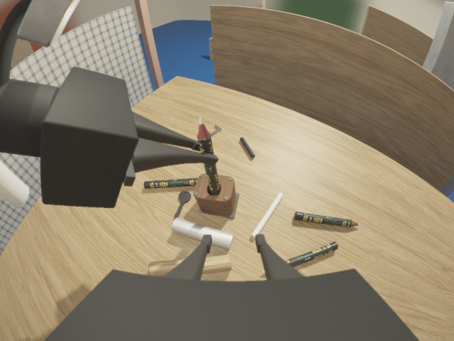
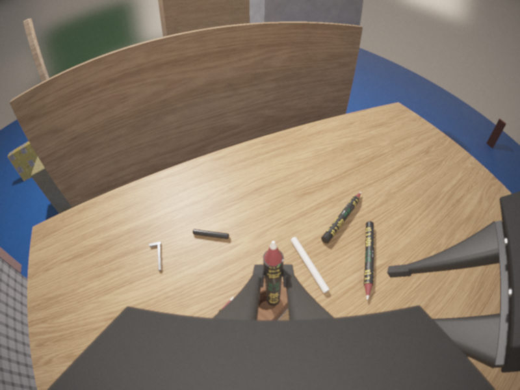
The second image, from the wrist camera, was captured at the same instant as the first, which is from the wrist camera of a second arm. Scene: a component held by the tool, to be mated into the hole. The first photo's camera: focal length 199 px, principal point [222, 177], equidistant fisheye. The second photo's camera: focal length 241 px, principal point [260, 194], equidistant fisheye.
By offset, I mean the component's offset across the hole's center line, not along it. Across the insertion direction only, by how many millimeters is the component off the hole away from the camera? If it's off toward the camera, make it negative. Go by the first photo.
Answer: -6.5 mm

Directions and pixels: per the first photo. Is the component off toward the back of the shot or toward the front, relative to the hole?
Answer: Toward the front

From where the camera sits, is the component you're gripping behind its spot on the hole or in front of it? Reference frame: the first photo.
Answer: In front

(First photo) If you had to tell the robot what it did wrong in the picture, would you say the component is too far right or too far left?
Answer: I'd say it's too far right.

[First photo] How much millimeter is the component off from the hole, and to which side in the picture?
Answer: 1.6 mm to the right
